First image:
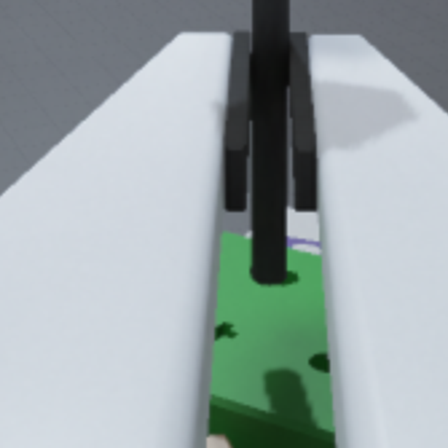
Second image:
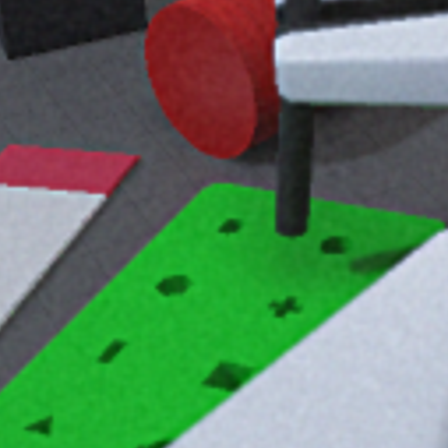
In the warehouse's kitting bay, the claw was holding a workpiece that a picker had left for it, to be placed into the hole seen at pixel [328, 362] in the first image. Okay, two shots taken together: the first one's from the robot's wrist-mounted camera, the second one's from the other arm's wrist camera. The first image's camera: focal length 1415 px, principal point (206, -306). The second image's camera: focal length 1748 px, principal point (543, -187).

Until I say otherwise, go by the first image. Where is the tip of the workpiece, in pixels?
(268, 275)
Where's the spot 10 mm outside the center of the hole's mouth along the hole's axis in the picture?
(328, 278)
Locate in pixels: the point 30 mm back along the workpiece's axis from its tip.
(270, 40)
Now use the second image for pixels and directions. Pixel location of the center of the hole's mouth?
(336, 245)
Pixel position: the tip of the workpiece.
(291, 228)
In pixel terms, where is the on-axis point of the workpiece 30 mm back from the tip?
(301, 15)
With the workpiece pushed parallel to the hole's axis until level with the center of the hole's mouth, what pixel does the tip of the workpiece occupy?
(296, 279)
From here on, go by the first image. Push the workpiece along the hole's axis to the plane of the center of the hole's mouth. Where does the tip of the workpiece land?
(268, 337)
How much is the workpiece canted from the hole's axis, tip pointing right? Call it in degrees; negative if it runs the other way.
-1
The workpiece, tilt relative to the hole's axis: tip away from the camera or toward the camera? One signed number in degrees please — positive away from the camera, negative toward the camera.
7
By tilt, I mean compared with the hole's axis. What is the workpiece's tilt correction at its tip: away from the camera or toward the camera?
The tip needs 7° toward the camera.
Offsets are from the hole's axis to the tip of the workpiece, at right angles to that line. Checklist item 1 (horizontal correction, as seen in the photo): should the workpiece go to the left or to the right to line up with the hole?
Right
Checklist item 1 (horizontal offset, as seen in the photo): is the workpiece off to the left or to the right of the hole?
Left
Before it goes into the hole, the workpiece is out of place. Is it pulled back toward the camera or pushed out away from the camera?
Pushed out
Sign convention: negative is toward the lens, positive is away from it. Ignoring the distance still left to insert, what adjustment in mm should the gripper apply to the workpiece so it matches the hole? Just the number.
-5.3
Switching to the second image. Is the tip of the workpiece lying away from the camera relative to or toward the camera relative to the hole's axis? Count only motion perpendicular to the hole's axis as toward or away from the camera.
Toward
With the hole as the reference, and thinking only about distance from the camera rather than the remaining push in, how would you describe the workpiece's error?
Closer to the camera than the target
